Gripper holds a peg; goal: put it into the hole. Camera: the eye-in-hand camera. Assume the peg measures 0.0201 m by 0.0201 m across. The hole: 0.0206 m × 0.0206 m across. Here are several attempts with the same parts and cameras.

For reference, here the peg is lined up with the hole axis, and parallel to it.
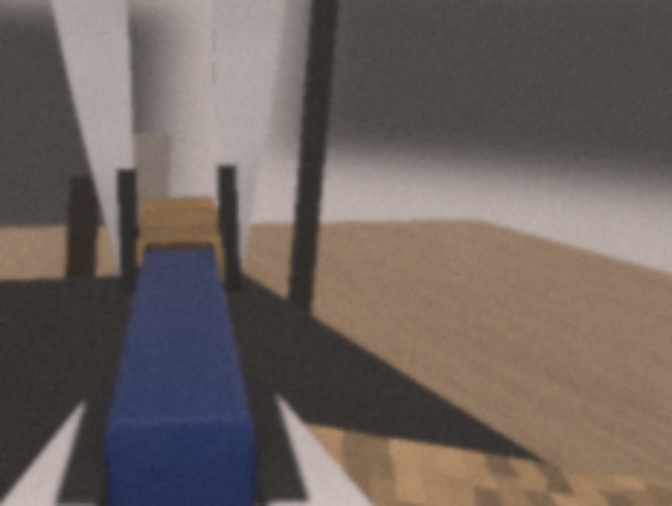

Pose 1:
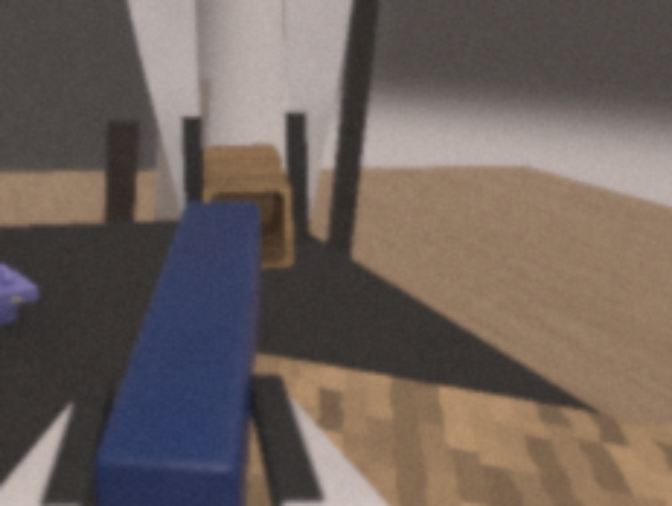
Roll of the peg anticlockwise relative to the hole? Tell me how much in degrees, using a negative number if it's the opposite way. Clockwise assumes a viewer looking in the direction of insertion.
0
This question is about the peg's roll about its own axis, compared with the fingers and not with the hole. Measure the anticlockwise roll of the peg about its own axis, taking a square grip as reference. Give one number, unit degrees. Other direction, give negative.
+1

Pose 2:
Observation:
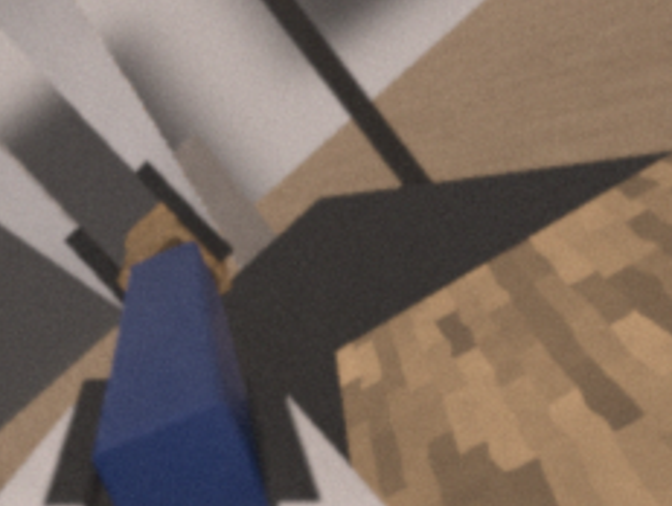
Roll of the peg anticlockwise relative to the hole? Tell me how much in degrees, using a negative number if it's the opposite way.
-21
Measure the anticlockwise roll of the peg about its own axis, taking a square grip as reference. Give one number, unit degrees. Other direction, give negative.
+21

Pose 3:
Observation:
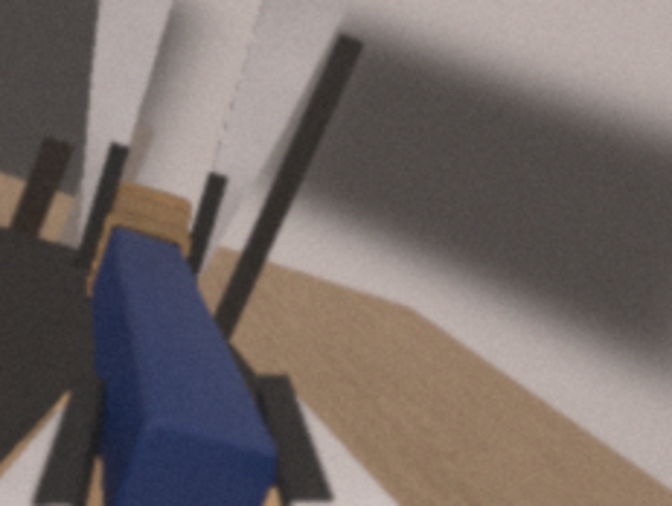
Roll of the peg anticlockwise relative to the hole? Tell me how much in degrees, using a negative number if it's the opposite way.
-3
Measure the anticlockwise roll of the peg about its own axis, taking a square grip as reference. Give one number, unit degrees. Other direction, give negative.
-23

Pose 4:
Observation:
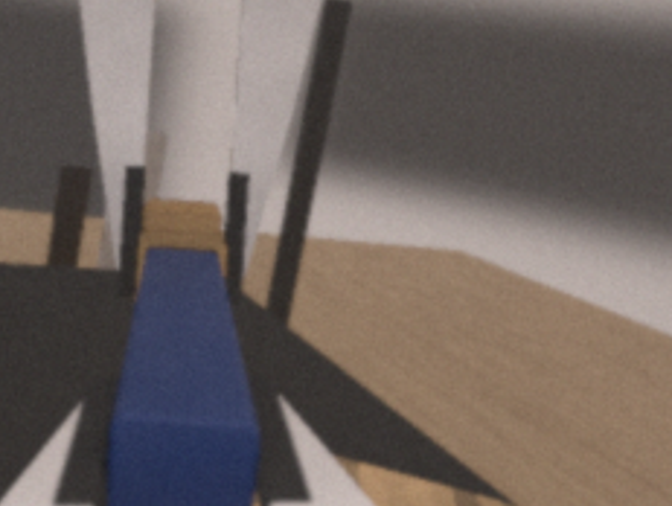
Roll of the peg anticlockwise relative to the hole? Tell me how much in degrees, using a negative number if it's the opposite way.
0
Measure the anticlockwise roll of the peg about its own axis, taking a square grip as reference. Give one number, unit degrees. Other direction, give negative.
-6

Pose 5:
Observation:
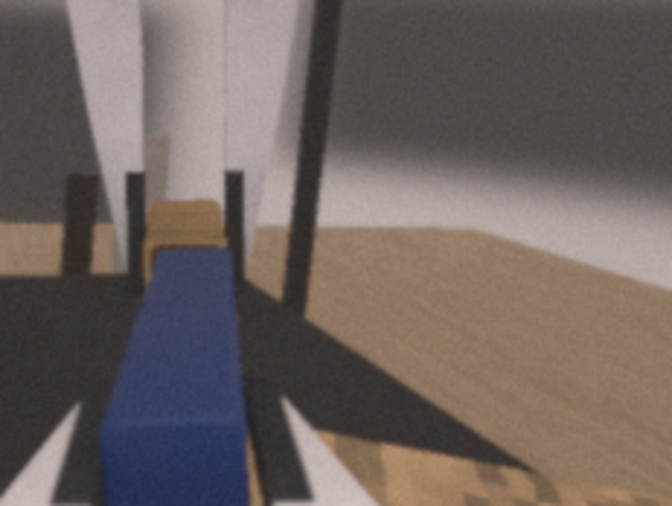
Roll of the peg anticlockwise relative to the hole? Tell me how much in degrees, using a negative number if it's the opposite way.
+4
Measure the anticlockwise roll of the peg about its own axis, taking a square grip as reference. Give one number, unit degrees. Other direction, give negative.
+2

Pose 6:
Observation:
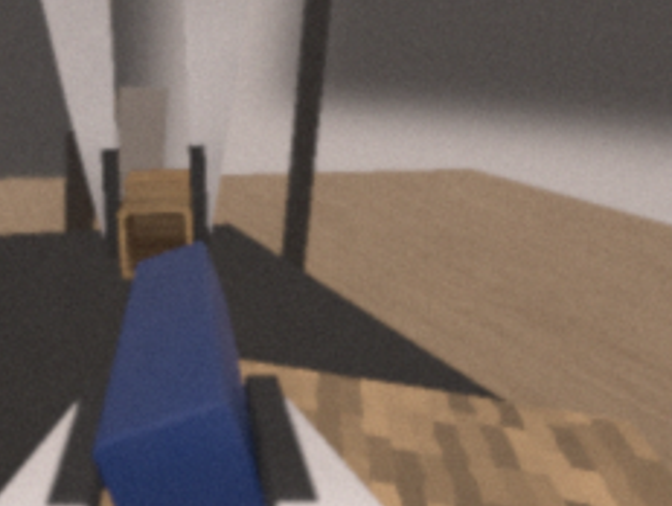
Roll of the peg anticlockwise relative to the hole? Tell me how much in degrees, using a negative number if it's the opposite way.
+18
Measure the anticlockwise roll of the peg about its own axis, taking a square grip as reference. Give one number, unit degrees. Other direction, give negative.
+18

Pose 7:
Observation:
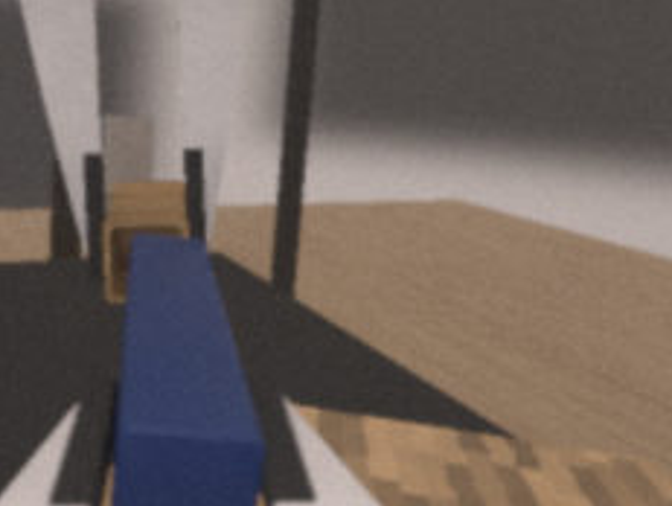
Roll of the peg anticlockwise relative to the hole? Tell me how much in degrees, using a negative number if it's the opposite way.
-9
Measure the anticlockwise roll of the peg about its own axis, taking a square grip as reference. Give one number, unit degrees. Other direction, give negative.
-9
